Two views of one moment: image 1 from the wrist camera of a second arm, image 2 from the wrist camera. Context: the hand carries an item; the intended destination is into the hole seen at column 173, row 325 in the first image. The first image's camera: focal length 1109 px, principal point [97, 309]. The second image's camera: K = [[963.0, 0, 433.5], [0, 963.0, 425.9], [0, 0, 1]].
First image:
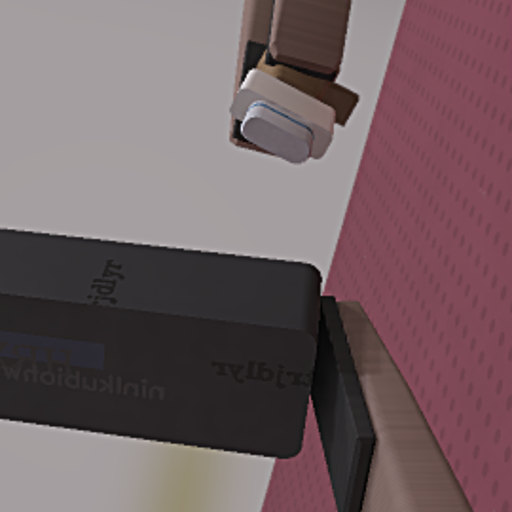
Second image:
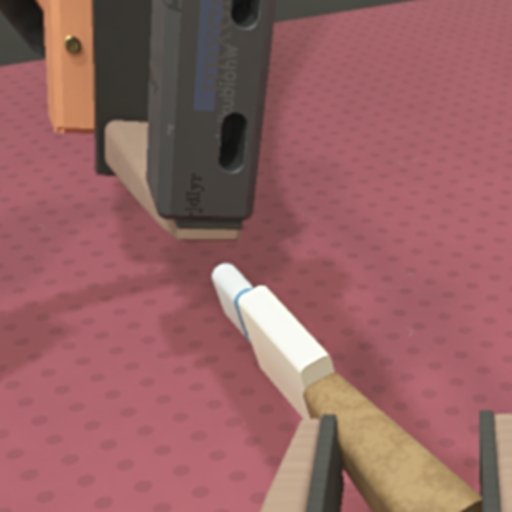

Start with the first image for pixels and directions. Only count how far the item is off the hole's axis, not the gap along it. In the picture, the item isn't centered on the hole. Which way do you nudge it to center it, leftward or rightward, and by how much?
Leftward, 9 mm
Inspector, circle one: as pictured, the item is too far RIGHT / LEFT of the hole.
Right
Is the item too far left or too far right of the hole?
right
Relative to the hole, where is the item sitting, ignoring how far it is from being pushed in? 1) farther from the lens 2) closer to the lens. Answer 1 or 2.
2
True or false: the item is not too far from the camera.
True
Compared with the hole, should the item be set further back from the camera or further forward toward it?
Further back
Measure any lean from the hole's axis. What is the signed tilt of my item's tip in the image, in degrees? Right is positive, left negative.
-3°
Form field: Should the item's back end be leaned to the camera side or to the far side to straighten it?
The back end should be leaned 15° to the camera side.
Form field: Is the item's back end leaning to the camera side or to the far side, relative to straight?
The back end leans 15° to the far side.
